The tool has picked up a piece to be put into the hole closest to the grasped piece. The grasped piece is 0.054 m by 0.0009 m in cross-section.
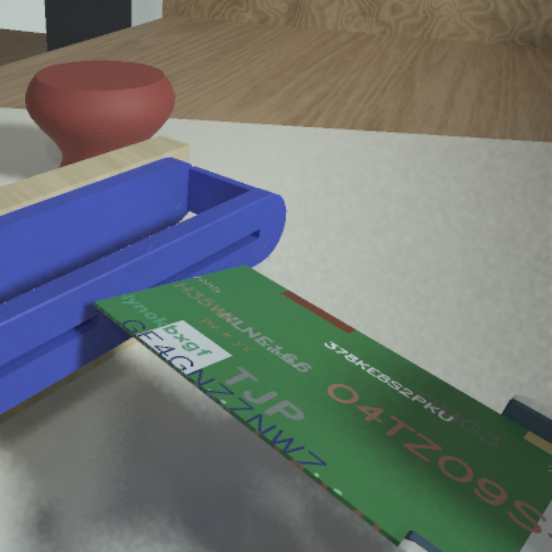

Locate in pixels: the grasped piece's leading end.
[178, 282]
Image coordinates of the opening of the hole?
[194, 268]
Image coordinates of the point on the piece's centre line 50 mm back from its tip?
[364, 406]
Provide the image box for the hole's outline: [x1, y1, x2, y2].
[113, 229, 260, 317]
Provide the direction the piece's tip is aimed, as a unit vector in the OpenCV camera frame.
[-0.66, -0.43, 0.62]
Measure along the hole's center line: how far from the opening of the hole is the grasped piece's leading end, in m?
0.0035 m
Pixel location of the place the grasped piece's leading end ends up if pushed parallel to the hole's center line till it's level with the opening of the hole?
[167, 276]
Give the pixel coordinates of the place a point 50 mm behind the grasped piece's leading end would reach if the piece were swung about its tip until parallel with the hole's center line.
[375, 384]
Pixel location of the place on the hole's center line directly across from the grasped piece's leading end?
[204, 273]
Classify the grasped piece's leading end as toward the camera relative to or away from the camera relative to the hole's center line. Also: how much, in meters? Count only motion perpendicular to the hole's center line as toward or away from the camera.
toward, 0.0091 m
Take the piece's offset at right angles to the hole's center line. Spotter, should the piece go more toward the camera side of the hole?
No
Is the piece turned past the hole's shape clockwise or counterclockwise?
clockwise
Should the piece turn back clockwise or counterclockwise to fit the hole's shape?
counterclockwise
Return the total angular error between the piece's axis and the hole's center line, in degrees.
5°
